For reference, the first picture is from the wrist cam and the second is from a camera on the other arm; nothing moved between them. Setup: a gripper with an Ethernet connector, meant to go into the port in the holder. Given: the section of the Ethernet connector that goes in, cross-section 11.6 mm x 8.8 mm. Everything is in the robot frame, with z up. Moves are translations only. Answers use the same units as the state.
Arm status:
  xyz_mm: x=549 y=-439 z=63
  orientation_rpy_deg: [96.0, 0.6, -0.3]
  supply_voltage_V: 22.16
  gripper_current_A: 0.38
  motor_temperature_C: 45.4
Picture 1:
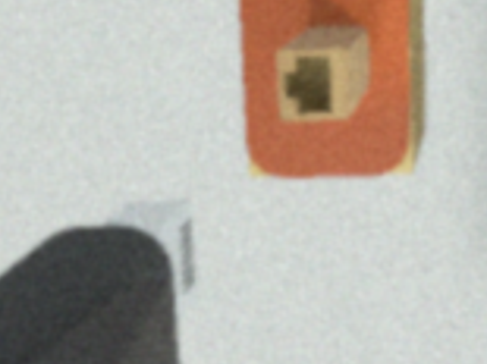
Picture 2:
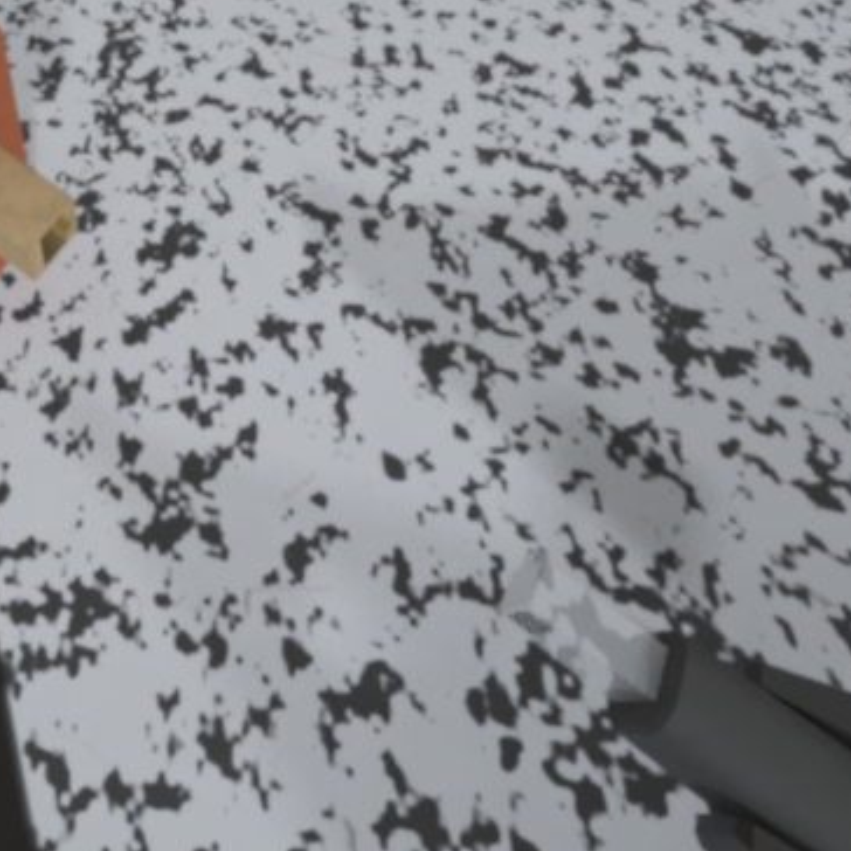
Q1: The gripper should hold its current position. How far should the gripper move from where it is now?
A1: x=0 y=0 z=0
